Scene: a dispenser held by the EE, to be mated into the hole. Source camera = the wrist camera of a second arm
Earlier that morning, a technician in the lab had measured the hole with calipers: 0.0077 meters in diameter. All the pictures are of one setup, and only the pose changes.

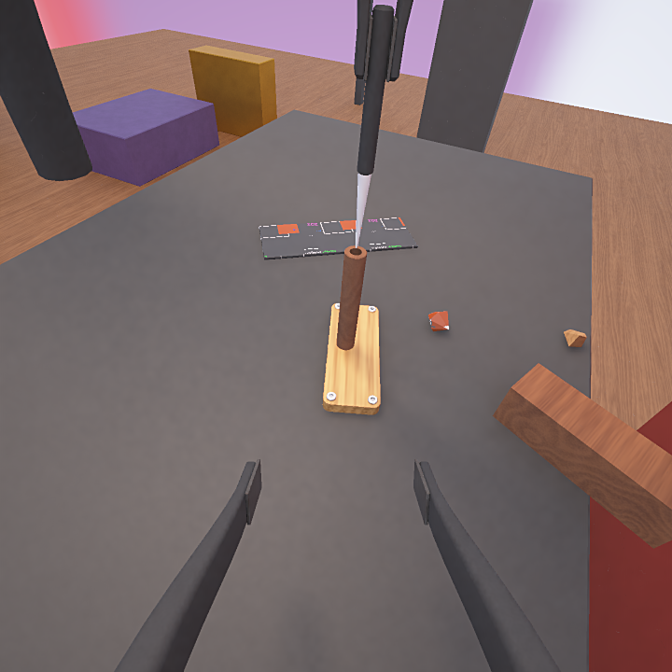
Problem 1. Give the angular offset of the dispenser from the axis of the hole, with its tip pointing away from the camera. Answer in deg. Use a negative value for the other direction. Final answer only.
0
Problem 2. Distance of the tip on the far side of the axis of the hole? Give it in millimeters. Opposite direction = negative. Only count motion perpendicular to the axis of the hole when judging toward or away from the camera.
0.0
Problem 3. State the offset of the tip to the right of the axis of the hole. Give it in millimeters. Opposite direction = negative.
0.0
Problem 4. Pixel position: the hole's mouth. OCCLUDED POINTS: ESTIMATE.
(355, 251)

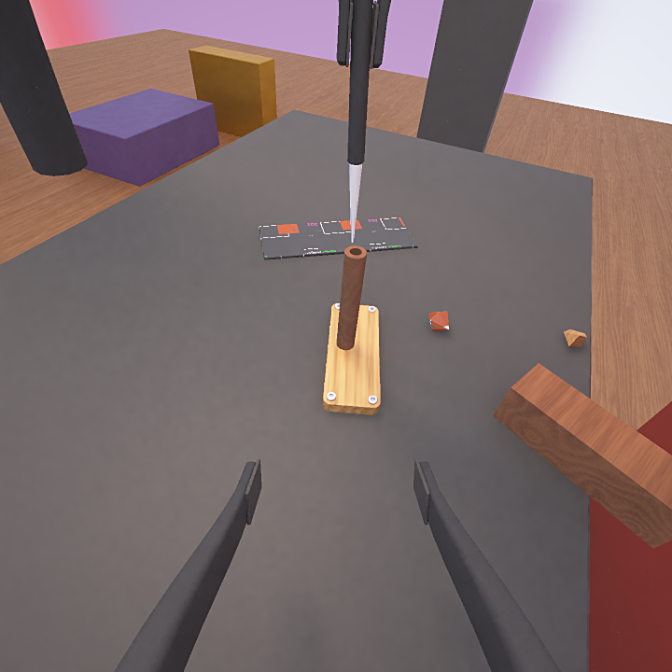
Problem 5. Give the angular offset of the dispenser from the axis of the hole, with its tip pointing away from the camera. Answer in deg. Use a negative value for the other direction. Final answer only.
-4
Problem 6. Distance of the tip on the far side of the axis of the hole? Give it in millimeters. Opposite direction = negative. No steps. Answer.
-0.4
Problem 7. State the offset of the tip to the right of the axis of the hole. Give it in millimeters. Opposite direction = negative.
-2.8
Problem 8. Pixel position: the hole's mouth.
(355, 251)

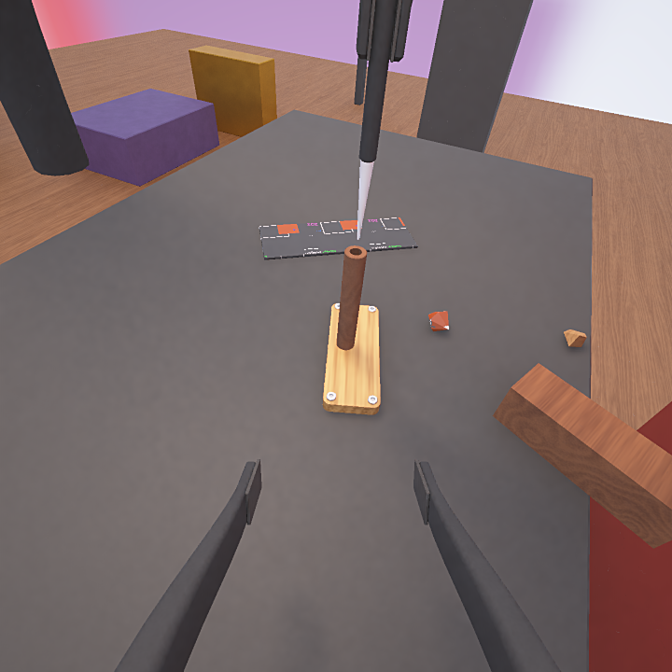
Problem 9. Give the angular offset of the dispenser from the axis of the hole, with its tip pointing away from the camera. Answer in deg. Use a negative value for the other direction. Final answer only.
0
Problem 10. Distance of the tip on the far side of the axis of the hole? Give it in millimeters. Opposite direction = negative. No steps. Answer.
-3.3
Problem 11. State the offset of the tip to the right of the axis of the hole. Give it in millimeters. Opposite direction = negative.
0.5
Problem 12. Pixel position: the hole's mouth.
(355, 251)

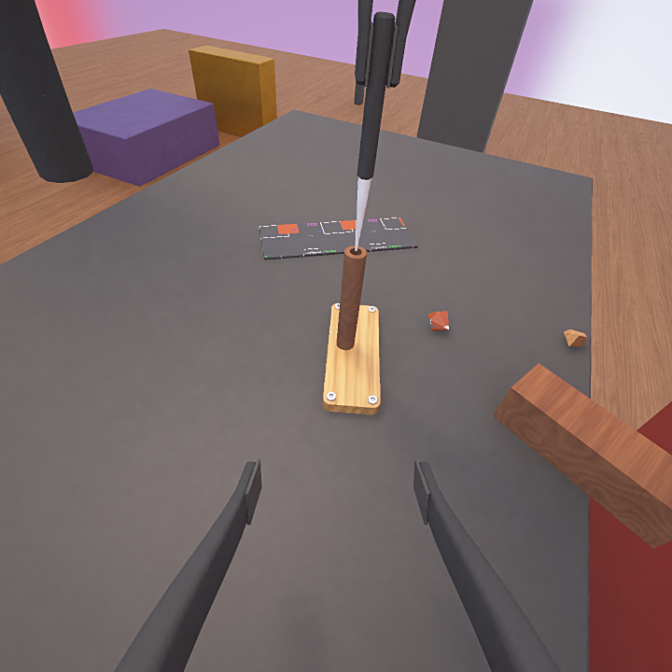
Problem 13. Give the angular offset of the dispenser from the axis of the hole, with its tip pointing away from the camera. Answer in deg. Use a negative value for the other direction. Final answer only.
0
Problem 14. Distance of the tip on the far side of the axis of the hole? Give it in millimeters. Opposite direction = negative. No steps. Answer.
0.0
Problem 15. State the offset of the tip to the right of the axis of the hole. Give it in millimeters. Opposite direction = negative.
0.0
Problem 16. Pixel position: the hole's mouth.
(355, 251)

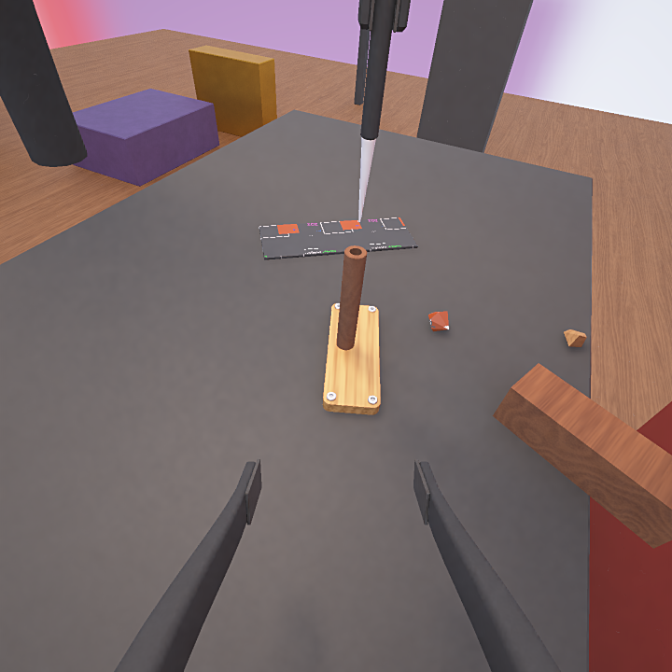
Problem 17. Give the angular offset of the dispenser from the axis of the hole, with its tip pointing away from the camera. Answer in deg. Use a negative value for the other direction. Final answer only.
0
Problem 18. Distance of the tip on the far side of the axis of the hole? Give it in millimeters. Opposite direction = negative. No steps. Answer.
0.0
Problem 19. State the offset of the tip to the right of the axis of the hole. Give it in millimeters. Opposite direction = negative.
0.0
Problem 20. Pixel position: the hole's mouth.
(355, 251)

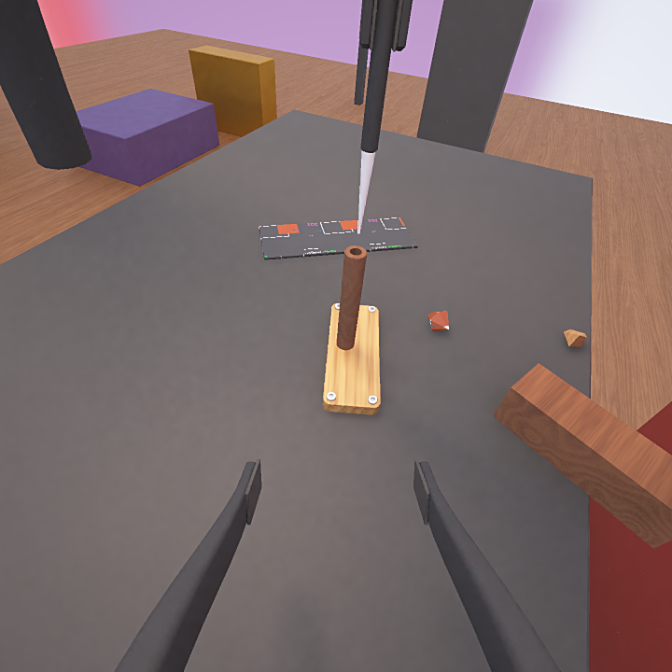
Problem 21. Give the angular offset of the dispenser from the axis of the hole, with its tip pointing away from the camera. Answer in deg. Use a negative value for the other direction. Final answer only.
-4
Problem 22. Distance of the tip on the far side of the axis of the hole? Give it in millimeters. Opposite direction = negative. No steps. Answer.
-1.5
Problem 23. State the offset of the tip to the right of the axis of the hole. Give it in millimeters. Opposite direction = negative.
0.4
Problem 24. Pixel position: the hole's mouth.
(355, 251)

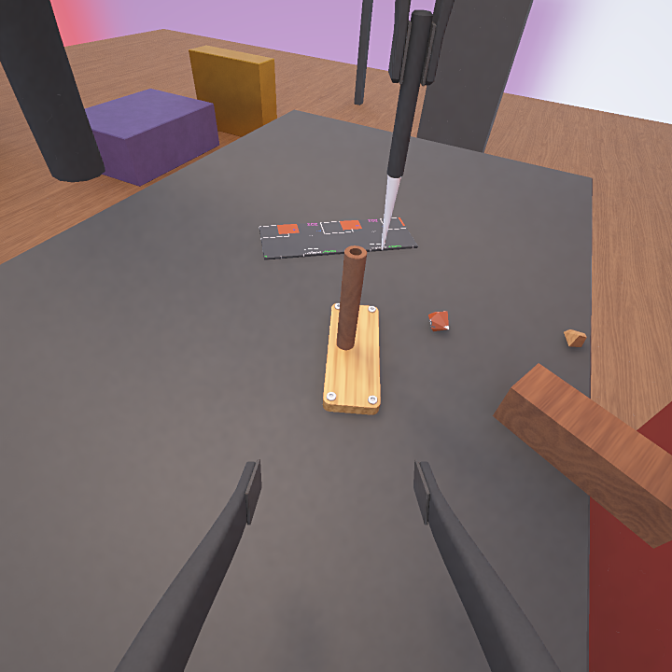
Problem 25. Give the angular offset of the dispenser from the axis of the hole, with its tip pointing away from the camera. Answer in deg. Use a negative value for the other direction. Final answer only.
0
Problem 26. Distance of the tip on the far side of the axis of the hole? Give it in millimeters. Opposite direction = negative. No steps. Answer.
2.5
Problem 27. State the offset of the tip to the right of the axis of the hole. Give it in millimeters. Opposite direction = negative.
15.7
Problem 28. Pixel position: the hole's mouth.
(355, 251)
